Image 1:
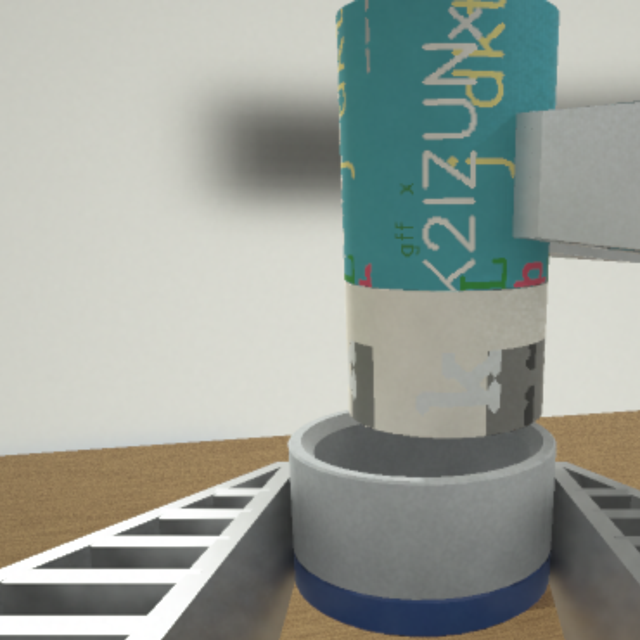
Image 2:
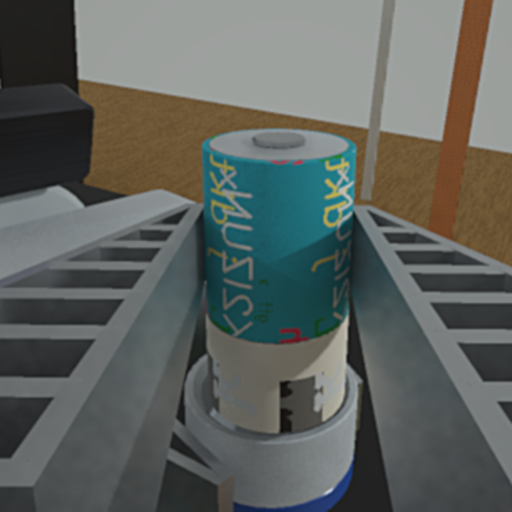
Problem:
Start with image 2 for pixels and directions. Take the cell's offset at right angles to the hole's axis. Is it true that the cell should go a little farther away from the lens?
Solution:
Yes

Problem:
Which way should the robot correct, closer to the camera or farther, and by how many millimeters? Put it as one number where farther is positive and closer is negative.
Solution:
+6.6 mm

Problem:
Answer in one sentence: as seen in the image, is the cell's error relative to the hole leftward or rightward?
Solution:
Its error is rightward.

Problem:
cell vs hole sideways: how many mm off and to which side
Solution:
1.2 mm, right

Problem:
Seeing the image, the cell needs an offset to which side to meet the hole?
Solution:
The left
